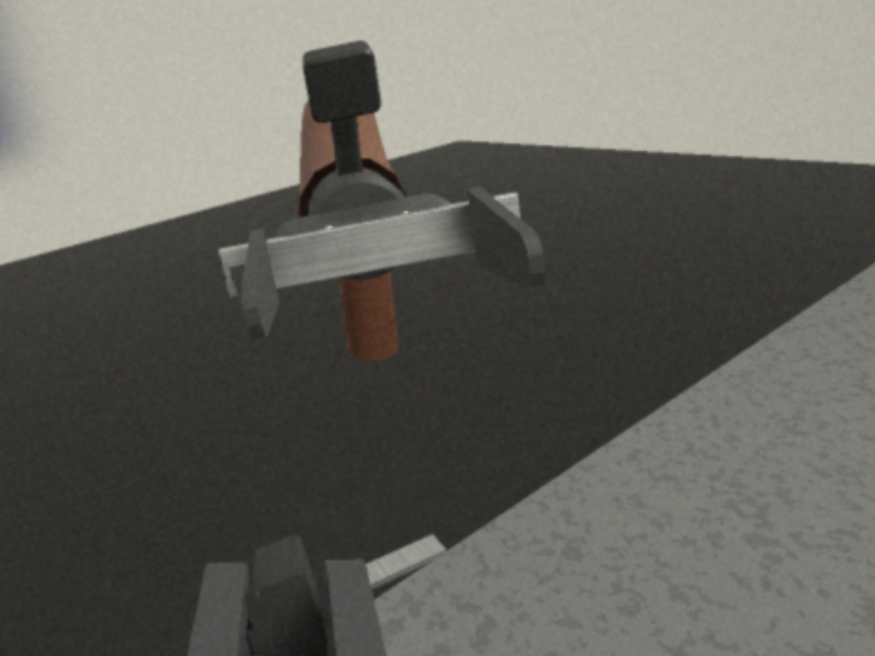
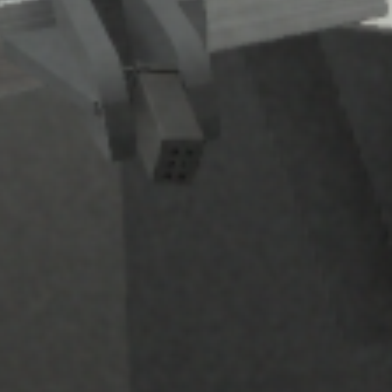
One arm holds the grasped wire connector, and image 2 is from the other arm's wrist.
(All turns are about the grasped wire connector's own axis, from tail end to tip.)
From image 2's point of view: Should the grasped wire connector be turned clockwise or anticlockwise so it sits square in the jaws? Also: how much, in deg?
18° anticlockwise

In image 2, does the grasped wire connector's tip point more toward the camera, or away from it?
toward
